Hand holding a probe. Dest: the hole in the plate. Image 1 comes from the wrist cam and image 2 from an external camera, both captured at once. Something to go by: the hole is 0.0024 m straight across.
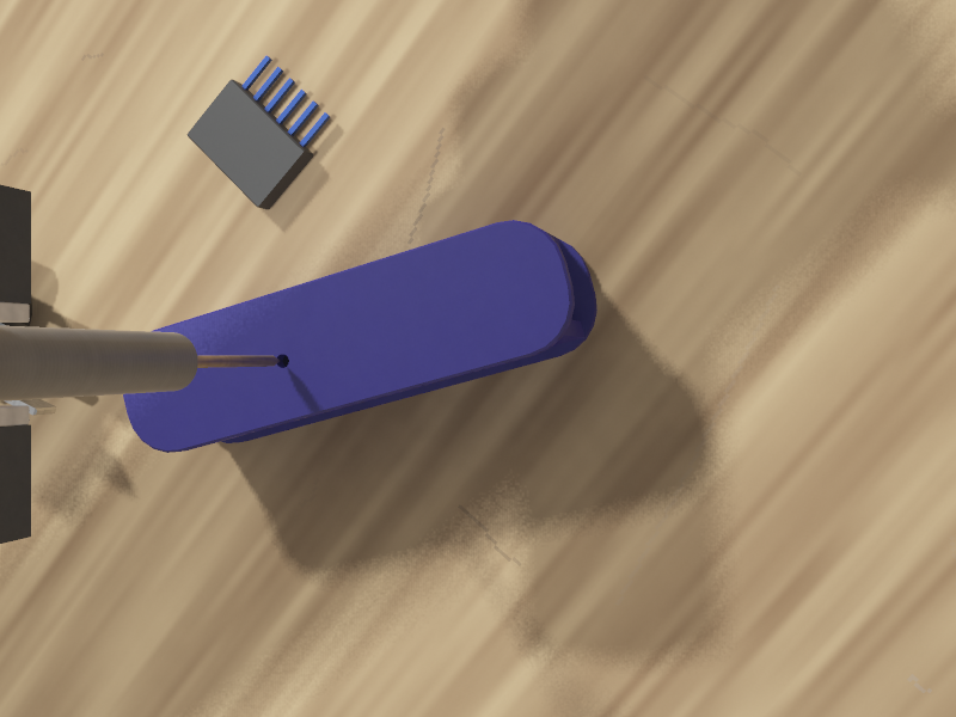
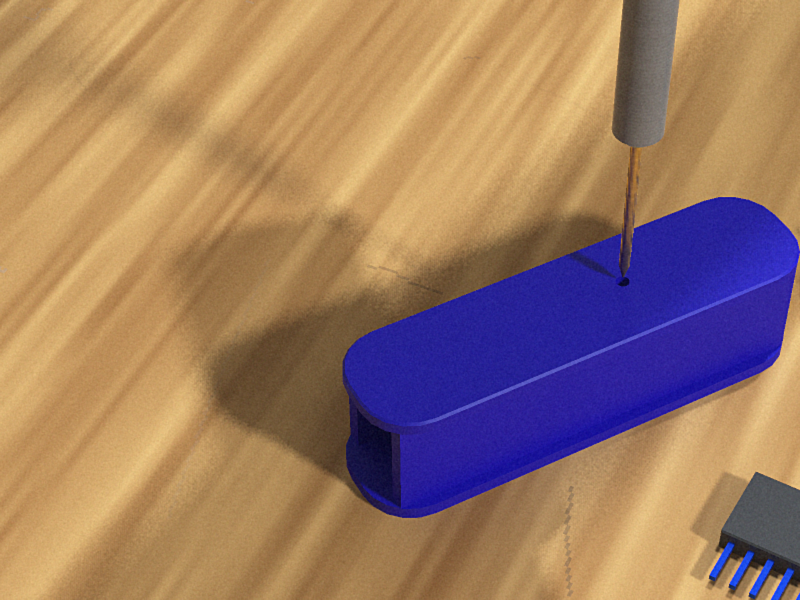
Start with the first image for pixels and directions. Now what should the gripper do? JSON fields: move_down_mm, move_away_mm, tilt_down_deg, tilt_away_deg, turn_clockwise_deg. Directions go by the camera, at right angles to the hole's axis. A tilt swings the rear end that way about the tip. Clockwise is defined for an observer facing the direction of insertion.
{"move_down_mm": 0.0, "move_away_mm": 0.0, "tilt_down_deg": 0, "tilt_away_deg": 0, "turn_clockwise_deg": 0}
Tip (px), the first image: [279, 360]
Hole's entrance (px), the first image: [282, 361]
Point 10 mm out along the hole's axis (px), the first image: [254, 361]
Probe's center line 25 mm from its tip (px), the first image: [202, 361]
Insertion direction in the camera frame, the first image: [0.28, 0.00, 0.96]
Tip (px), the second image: [623, 276]
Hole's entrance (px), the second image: [622, 281]
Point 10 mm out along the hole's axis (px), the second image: [626, 239]
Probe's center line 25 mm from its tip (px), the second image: [634, 167]
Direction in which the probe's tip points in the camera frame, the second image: [0.01, 0.70, 0.71]
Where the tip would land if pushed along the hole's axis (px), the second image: [622, 281]
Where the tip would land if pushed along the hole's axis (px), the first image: [282, 360]
